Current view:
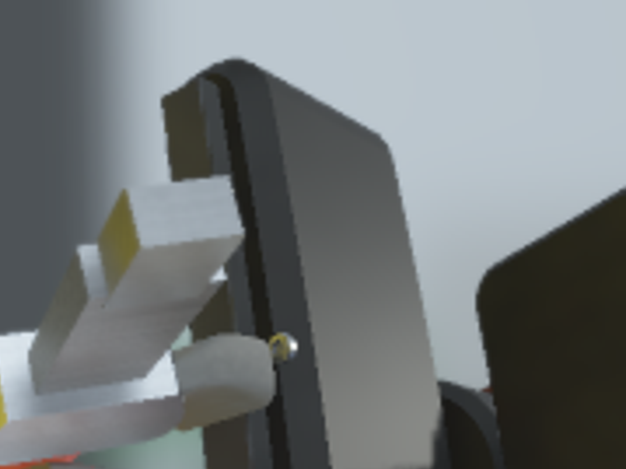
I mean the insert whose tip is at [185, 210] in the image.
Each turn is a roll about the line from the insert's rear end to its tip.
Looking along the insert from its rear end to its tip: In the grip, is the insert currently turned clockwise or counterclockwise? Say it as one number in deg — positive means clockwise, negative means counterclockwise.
7

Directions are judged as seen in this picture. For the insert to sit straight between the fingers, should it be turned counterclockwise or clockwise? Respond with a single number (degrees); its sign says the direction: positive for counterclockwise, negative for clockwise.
-7

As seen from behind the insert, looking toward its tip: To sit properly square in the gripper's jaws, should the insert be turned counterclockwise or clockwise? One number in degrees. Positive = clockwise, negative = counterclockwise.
-7

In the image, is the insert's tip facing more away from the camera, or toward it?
toward
